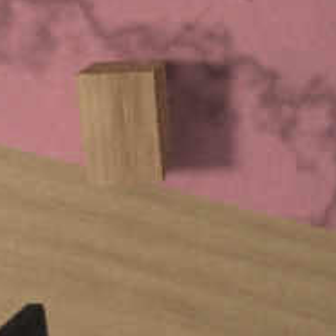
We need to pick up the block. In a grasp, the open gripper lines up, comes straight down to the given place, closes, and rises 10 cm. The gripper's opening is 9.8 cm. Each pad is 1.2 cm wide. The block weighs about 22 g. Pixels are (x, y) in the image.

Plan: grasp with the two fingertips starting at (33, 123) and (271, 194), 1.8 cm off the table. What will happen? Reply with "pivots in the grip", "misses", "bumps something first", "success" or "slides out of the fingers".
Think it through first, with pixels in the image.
Way in: clear.
The fingers overlap it by 1.1 cm from their tips.
Width at the pads: 3.4 cm
Once gripped, the pads press on it about 10° from head-on.
Weight: about 22 g
Center of mass: (127, 120), 1.2 cm horizontally from the middle of where it's gripped
The pads can hold that.
Answer: success
